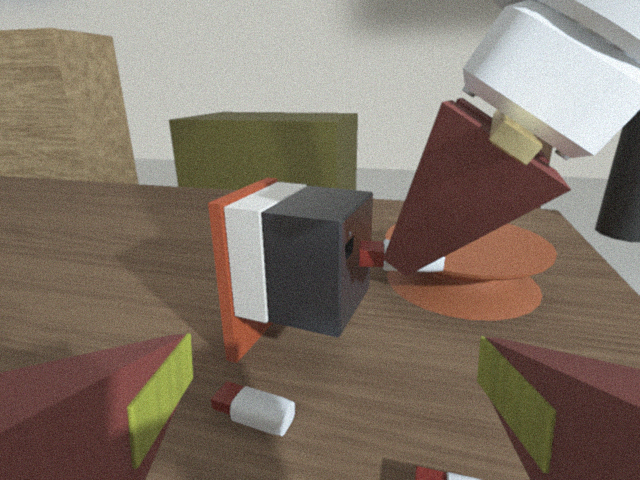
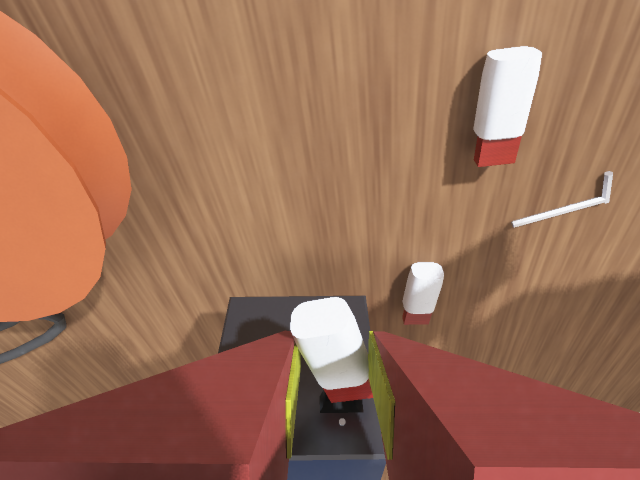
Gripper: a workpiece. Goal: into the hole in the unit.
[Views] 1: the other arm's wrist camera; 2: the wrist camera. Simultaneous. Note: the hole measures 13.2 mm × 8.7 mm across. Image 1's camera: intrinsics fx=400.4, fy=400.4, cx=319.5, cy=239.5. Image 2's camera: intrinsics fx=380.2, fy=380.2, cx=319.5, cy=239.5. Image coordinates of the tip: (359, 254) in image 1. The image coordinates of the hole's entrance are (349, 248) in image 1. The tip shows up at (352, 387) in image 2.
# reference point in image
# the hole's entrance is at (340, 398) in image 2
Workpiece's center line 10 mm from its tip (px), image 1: (381, 254)
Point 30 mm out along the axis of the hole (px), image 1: (413, 257)
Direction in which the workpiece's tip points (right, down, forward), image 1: [-0.99, -0.03, 0.11]
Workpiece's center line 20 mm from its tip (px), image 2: (335, 352)
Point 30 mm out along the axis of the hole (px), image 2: (344, 344)
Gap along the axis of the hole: 5.9 mm
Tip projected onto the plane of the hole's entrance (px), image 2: (351, 396)
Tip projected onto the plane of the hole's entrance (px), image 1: (347, 252)

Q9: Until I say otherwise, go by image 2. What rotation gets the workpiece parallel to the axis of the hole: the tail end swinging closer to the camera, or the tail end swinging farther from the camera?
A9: Farther

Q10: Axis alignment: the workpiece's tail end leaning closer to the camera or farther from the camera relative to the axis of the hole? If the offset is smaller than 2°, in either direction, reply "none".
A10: Closer

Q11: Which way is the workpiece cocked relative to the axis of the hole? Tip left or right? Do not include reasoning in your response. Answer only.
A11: Right

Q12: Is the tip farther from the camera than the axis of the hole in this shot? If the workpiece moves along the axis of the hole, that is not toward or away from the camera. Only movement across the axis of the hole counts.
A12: Yes

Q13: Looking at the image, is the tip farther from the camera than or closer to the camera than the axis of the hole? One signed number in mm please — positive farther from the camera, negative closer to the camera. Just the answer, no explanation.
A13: 1.2
